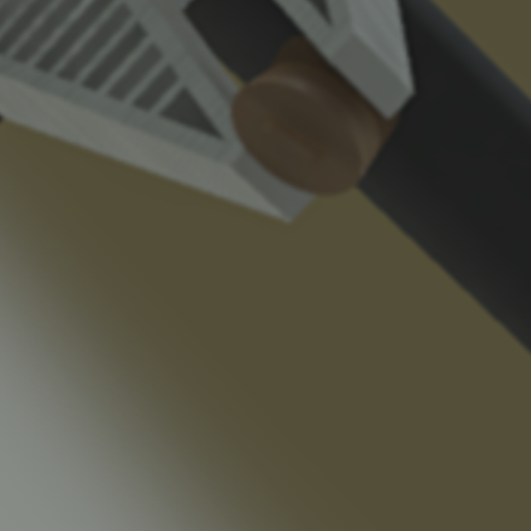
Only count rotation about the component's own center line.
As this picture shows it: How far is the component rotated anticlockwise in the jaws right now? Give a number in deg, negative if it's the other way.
10
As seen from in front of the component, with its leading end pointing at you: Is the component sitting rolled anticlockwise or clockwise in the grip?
anticlockwise
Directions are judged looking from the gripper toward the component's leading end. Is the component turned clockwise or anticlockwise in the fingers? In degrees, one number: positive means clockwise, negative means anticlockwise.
10
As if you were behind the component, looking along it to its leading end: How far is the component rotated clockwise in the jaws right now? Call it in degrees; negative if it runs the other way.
10
